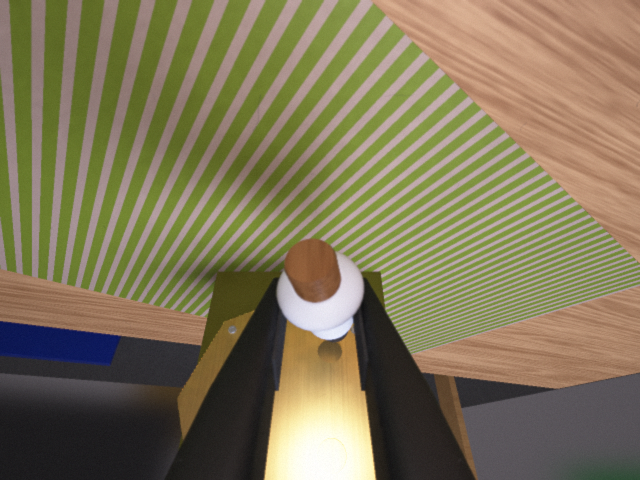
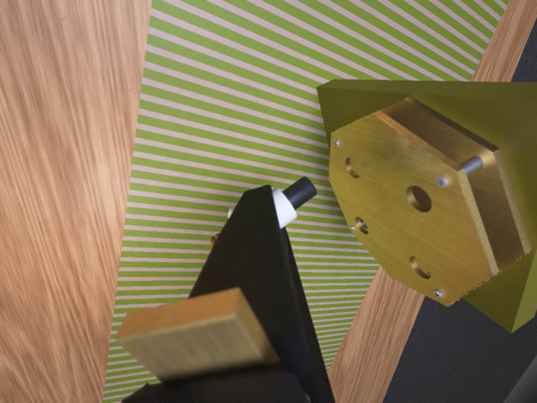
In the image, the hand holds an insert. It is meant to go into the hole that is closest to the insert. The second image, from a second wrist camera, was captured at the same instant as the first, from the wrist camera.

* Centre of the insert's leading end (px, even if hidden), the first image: [334, 328]
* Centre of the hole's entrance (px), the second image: [352, 168]

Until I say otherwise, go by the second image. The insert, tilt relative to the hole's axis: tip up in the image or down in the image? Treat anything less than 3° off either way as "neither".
Up

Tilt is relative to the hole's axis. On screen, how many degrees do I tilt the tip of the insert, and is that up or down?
8°, down
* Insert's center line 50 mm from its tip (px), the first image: [317, 280]
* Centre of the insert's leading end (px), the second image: [310, 185]
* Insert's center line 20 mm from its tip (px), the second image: [282, 205]
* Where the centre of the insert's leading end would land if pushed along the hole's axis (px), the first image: [332, 347]

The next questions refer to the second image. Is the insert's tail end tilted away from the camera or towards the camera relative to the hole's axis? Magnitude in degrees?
Away, 4°

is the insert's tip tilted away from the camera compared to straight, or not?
no
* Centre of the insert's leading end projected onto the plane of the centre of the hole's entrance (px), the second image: [350, 165]
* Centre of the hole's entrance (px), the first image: [329, 350]
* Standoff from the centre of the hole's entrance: 28 mm
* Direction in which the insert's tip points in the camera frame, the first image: [0.16, 0.56, 0.81]

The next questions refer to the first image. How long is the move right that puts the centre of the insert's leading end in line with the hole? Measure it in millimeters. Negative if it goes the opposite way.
-1

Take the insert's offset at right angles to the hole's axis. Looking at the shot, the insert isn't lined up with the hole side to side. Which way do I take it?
Left
